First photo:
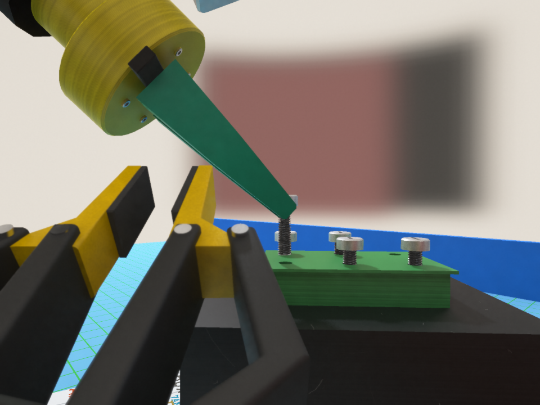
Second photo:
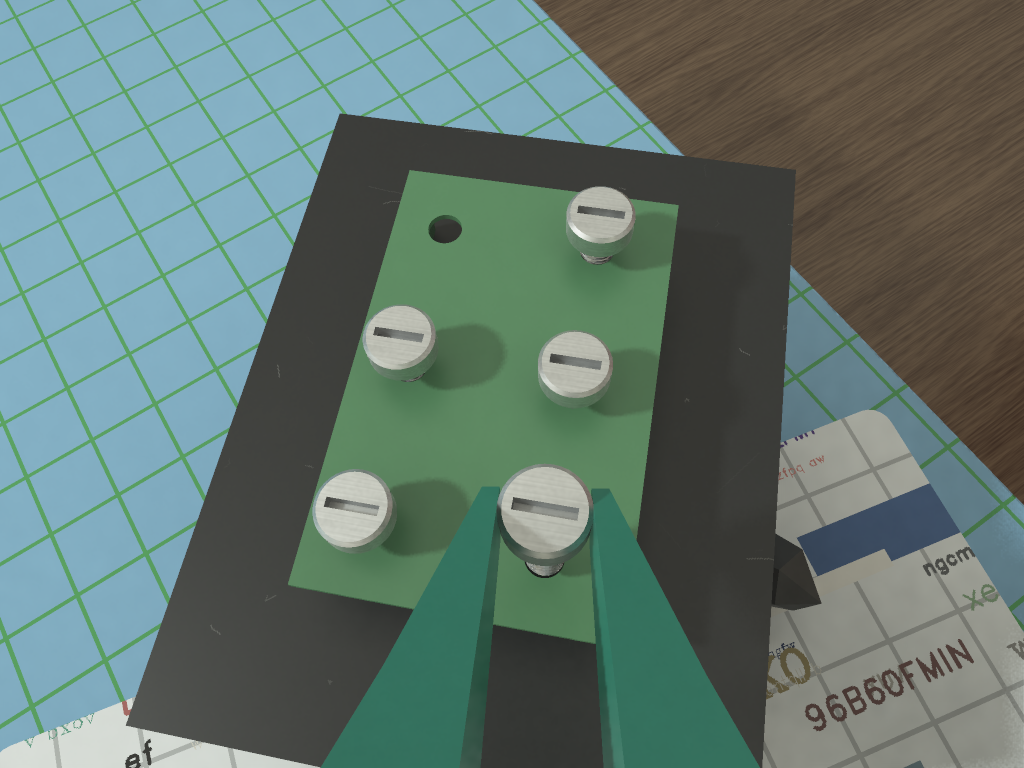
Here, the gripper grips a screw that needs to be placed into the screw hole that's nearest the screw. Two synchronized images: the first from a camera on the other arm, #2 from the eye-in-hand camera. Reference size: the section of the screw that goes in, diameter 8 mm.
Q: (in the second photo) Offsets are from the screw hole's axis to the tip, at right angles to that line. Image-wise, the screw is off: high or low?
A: Low
